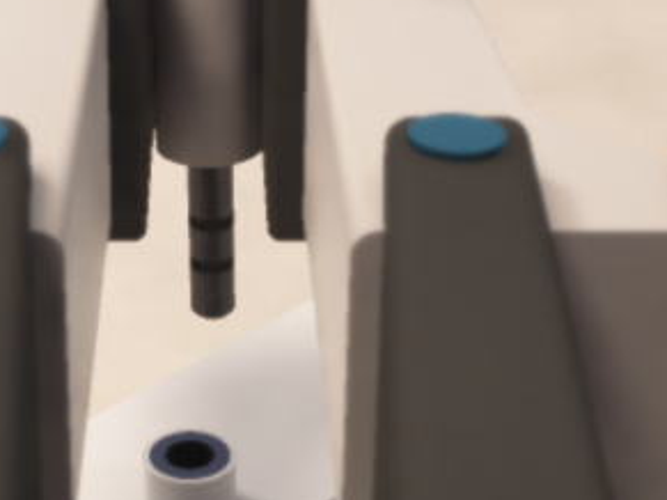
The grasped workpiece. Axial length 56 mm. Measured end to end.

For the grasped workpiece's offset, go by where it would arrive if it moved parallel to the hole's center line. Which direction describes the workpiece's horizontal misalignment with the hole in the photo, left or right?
Right

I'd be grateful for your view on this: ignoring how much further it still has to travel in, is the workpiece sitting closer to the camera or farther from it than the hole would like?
farther

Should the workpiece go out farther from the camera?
No

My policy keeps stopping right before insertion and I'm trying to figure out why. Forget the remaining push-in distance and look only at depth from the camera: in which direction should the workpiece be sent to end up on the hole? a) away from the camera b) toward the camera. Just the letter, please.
b
